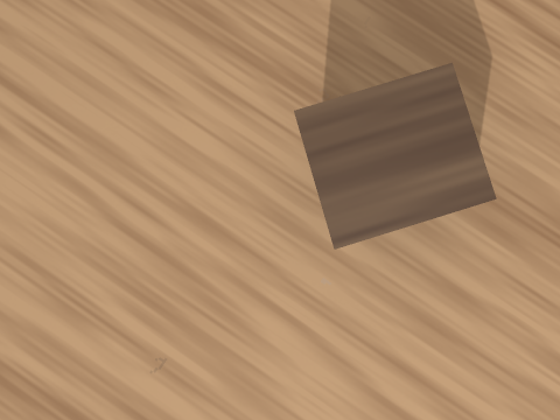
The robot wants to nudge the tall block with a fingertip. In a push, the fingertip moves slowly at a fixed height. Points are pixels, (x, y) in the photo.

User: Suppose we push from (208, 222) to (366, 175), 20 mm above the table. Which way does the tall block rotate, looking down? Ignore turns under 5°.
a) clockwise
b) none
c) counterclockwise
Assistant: b
